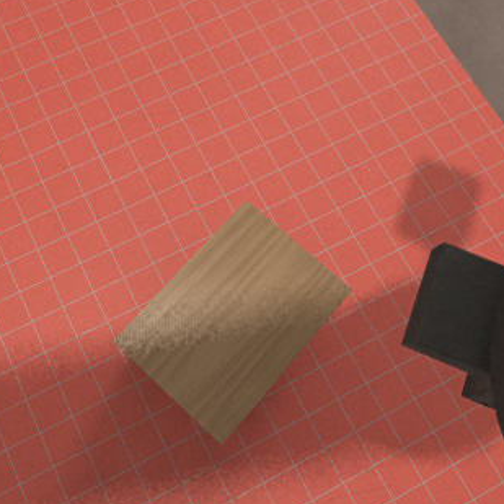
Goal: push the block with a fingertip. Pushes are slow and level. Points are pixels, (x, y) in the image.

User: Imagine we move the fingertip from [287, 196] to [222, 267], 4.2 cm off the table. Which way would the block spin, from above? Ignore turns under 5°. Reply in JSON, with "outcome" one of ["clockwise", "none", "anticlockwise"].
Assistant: {"outcome": "anticlockwise"}
